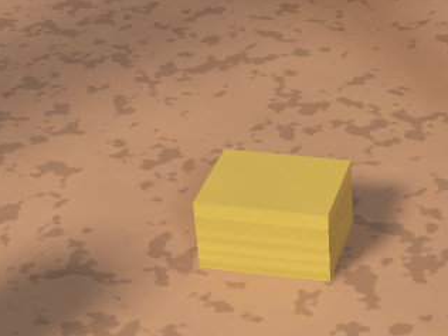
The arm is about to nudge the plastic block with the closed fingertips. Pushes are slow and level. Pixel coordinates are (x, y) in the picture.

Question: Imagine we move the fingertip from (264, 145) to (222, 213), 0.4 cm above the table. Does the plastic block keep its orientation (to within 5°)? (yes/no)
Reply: no
